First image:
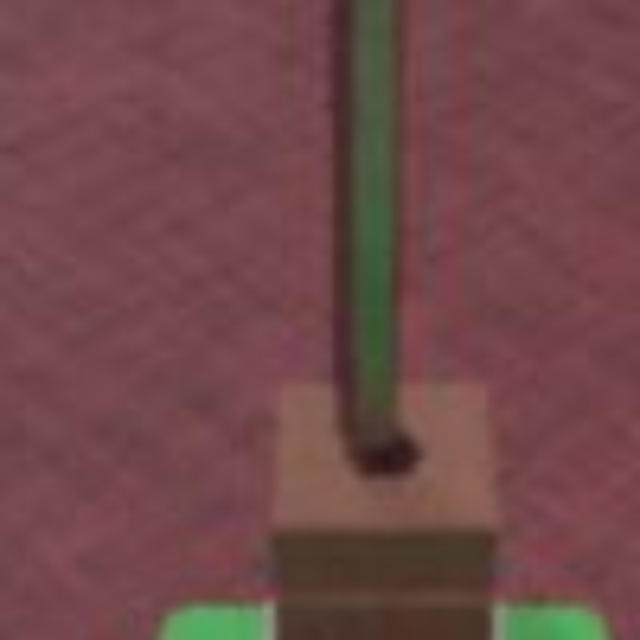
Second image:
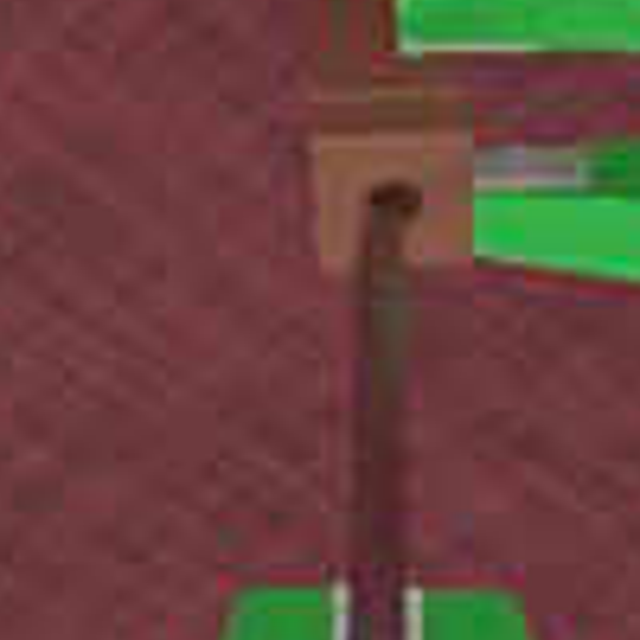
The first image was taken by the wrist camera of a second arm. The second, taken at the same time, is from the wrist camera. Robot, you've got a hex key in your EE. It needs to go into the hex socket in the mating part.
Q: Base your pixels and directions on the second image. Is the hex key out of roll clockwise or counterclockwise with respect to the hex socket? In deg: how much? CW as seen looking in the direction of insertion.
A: Unclear from this view: somewhere between 9° counterclockwise and 39° counterclockwise. A closer look or another angle would help.
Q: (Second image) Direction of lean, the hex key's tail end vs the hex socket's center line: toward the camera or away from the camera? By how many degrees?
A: 0°
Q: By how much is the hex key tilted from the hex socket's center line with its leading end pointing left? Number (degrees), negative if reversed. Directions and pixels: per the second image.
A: -3
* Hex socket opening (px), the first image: (384, 451)
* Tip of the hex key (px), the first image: (367, 431)
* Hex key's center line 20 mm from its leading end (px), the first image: (367, 192)
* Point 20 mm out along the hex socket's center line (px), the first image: (384, 222)
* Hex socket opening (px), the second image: (394, 205)
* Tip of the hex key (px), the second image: (381, 220)
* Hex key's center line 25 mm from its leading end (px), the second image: (379, 398)
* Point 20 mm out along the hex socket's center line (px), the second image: (405, 344)
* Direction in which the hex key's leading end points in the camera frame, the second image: [0.03, -0.66, 0.75]
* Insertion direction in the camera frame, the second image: [-0.02, -0.66, 0.75]
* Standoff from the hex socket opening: 0.7 mm
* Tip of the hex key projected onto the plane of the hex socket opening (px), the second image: (381, 215)
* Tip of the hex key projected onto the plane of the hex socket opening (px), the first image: (367, 438)
